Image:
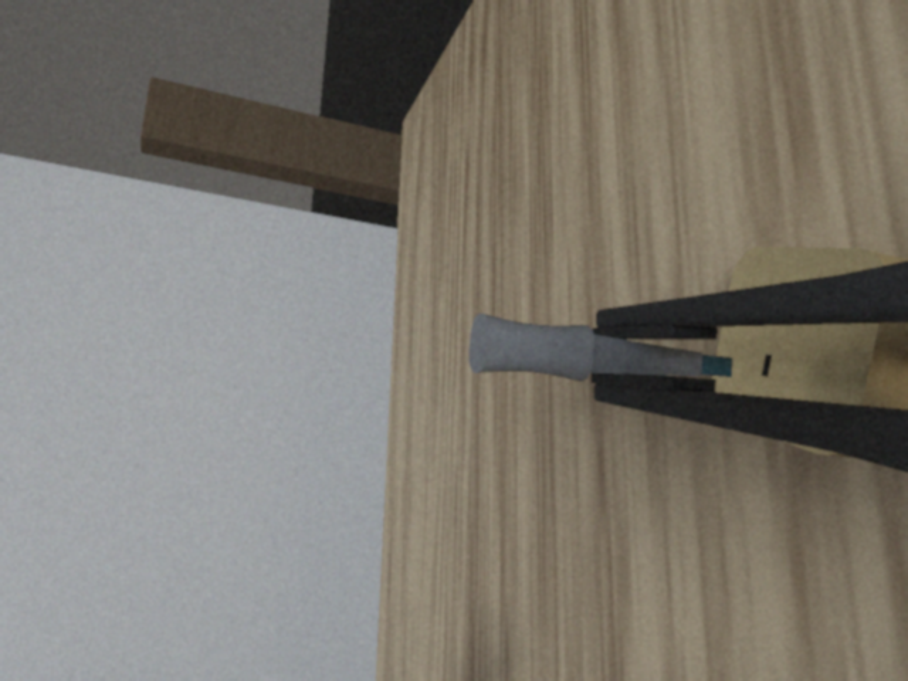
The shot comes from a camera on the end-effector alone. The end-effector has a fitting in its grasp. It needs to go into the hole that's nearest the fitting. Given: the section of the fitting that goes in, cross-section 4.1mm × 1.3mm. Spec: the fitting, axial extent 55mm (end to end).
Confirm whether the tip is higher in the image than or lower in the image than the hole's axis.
Lower

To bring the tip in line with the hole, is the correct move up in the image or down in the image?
Up

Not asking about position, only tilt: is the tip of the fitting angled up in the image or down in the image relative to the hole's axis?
Up

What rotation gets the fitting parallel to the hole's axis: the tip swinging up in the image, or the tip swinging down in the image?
Down

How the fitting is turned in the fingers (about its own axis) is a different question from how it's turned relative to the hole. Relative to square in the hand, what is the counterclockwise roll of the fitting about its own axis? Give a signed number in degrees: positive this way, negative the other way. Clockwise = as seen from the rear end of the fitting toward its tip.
0

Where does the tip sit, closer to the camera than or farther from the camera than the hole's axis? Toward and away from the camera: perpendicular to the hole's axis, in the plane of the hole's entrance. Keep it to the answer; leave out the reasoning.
Closer

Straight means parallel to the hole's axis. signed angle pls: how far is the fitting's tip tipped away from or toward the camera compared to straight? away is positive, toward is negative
-2°
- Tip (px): x=730, y=367
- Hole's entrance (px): x=766, y=365
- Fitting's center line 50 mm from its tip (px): x=505, y=345
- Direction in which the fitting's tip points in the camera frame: [0.94, 0.09, 0.32]
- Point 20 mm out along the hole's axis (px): x=688, y=353
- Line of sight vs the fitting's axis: 51°
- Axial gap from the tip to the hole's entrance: 10.2 mm
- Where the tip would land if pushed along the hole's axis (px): x=769, y=373
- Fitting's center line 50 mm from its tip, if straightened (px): x=509, y=335
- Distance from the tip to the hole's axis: 1.8 mm
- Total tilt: 3°
